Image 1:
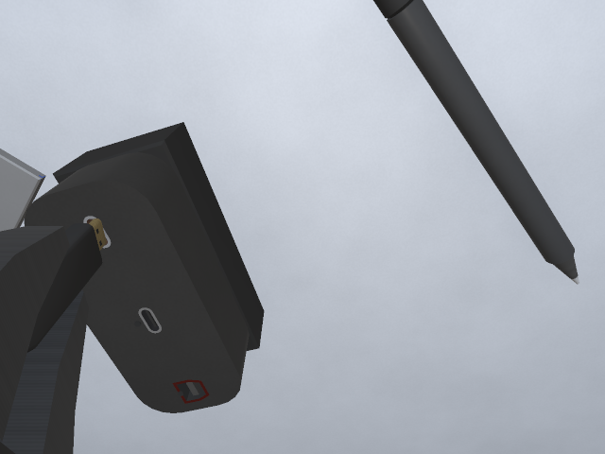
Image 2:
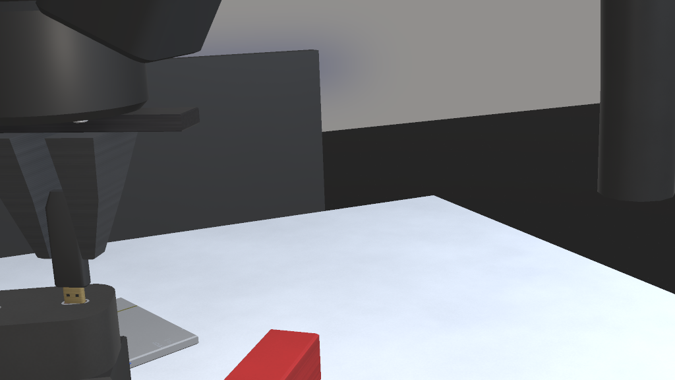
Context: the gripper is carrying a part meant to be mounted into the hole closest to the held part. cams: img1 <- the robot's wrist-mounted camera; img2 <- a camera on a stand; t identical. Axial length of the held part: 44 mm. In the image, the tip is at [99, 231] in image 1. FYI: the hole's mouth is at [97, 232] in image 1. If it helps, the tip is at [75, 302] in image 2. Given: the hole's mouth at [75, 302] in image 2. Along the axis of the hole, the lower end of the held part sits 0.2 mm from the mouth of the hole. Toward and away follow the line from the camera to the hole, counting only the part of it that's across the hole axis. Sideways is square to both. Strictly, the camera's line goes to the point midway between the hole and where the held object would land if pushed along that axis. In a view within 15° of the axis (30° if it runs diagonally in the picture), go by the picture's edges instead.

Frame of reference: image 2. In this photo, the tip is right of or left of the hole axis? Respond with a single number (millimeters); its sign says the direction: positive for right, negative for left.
-0.1
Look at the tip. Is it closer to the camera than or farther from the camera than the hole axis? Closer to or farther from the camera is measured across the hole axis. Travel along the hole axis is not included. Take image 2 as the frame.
closer
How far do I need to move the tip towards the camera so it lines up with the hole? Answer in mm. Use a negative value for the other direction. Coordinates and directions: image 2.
-0.9
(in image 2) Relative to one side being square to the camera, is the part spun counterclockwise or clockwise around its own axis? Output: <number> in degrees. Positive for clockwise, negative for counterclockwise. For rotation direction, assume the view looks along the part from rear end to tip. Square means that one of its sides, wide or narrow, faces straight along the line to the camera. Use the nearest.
+29
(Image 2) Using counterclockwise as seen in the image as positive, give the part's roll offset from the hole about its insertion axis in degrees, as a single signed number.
-16
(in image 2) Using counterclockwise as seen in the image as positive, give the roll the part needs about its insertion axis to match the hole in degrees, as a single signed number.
16
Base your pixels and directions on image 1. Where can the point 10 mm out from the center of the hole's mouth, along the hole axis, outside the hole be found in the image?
[79, 251]
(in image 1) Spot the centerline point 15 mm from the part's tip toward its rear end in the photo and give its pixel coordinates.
[72, 261]
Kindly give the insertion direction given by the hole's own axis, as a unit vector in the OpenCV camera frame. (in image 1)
[0.00, -0.47, 0.88]
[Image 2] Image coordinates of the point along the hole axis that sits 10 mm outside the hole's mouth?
[72, 277]
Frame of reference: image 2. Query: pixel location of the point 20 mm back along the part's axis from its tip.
[69, 252]
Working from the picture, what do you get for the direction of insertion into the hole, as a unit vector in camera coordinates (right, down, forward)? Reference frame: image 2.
[0.03, 0.97, 0.23]
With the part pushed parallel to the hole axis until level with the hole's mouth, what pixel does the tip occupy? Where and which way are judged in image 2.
[75, 302]
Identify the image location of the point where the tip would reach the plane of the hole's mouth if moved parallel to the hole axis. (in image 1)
[100, 231]
